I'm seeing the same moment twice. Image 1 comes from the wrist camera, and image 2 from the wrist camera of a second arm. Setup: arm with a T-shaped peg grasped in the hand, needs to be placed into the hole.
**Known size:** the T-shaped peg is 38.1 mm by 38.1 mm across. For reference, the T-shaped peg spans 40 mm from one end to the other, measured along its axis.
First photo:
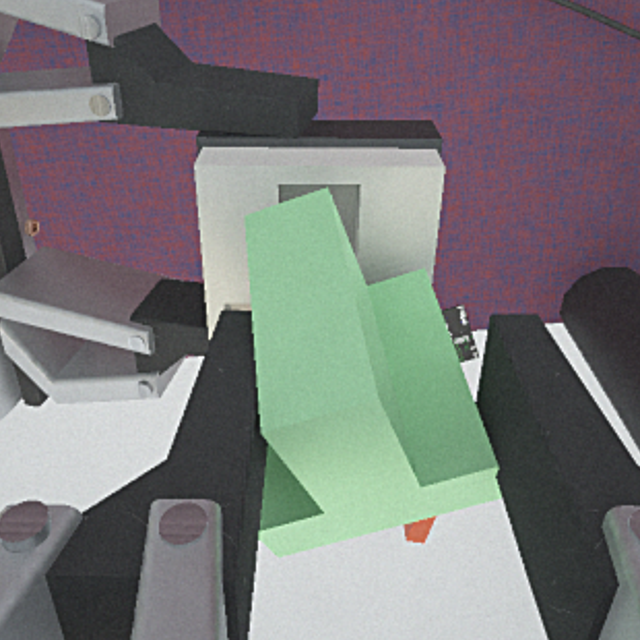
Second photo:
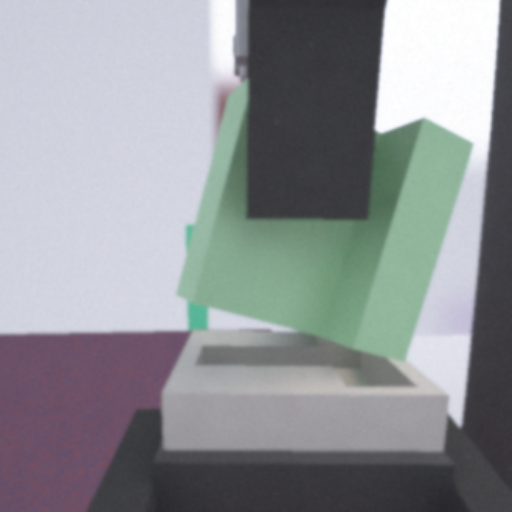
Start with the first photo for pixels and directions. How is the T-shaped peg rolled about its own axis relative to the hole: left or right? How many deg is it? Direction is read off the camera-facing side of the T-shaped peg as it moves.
19° left

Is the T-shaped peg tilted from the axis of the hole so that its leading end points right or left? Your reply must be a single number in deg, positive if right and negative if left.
-7

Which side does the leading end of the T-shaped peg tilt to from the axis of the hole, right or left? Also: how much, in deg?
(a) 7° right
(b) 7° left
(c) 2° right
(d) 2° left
b

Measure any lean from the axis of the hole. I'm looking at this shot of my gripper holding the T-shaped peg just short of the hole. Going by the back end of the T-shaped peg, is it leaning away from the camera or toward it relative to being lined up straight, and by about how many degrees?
Away from the camera, 16°

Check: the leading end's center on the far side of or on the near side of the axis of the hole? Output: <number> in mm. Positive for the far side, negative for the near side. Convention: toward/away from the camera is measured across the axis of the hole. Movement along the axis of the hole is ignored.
-4

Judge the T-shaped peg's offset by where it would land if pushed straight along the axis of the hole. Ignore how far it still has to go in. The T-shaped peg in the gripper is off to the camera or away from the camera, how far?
To the camera, 4 mm.
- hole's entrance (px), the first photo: (318, 274)
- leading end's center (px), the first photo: (319, 273)
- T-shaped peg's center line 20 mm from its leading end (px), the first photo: (336, 362)
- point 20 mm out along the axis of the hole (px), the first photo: (318, 334)
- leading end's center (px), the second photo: (272, 322)
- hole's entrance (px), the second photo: (292, 355)
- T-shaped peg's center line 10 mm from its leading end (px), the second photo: (285, 274)
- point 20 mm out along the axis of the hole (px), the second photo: (295, 257)
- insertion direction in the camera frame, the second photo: [-0.01, 0.97, 0.24]
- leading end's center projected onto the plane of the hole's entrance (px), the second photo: (271, 354)
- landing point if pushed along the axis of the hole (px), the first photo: (319, 255)
